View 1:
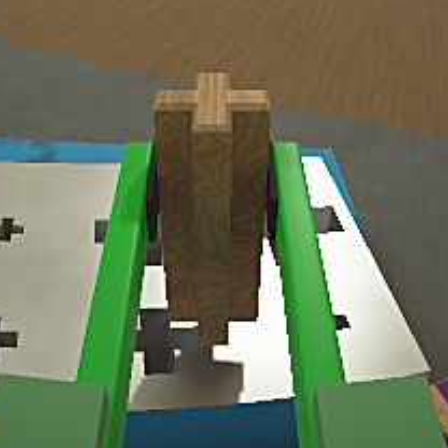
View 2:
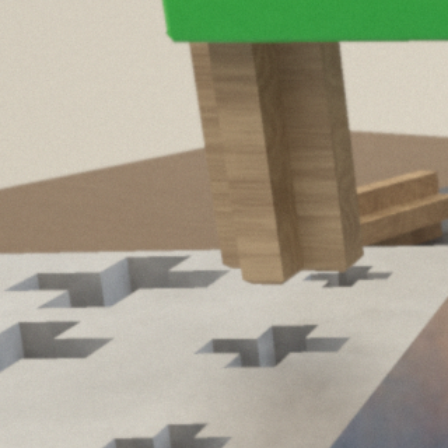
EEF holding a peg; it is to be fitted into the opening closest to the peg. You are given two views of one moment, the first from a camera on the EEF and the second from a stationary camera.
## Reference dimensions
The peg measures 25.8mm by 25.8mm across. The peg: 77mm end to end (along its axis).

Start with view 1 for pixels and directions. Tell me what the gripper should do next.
Swing the peg's top 4° right, pivoting on its bottom. Twist it 9° counterclockwise, as seen from its top. Shift the peg 0.016 m left and 0.002 m towards the camera. Then push it straight in.

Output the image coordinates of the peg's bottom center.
(212, 314)

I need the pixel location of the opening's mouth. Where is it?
(157, 339)

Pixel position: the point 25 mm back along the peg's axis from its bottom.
(212, 258)

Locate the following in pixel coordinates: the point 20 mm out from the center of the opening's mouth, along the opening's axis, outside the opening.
(157, 298)

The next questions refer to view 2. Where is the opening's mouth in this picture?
(273, 345)

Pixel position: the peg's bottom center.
(294, 265)

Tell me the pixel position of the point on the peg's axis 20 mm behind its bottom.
(281, 165)

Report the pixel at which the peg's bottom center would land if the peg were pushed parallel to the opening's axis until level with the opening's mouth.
(300, 321)

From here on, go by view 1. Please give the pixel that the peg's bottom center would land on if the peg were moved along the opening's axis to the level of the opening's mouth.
(210, 336)

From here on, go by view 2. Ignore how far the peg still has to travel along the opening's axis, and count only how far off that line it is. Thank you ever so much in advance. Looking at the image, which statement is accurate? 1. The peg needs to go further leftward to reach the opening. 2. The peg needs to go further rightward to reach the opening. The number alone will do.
1

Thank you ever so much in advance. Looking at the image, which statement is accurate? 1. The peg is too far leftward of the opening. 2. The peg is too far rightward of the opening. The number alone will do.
2
